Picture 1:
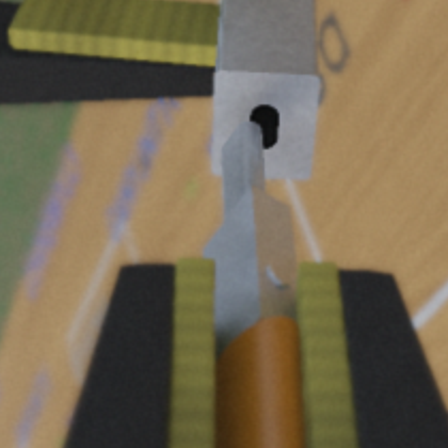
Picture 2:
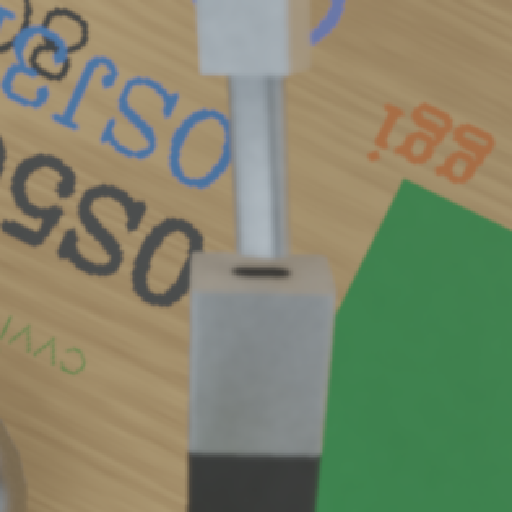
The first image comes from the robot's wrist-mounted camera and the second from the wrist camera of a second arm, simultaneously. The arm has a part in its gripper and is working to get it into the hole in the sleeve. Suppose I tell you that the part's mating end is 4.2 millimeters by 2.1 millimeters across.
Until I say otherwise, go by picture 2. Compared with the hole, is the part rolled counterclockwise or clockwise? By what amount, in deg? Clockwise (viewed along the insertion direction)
30° clockwise

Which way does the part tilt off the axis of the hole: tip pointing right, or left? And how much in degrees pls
5° right

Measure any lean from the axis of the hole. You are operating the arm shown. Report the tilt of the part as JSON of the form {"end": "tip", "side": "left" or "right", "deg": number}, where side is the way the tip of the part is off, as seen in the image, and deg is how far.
{"end": "tip", "side": "right", "deg": 5}

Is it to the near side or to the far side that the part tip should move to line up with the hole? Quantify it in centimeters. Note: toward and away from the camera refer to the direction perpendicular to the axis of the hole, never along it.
0.18 cm to the far side

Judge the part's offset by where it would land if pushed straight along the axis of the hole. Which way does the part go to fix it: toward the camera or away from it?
Away from the camera, 1.8 mm.

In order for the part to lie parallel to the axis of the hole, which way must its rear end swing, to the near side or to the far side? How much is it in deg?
3° to the near side

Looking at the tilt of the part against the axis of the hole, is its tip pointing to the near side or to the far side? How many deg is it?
3° to the near side

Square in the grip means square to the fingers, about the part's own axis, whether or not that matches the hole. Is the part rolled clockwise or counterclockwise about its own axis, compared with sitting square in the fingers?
Clockwise
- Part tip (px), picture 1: (241, 141)
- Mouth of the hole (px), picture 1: (264, 127)
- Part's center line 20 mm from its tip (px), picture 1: (249, 291)
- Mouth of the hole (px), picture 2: (261, 272)
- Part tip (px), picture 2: (263, 252)
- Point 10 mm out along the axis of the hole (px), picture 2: (268, 136)
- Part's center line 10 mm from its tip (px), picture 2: (257, 108)
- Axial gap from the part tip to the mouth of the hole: 0.22 cm
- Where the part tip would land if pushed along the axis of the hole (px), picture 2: (262, 281)
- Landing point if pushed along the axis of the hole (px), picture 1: (241, 125)
